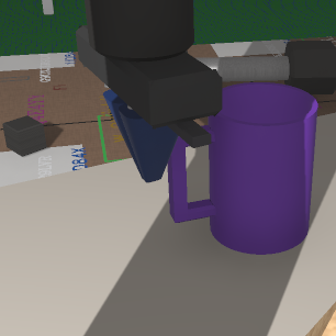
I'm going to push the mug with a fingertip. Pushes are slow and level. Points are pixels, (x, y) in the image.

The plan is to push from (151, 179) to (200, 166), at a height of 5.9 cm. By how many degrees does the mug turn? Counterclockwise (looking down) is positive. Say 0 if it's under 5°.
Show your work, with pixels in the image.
In the image, it goes mostly right.
The center of mass is at (252, 176). Projected to the push's height, it's at (252, 152).
The push's line passes through the center of mass.
Pushing right, through the center of mass, slides it with almost no turn.
Answer: 0
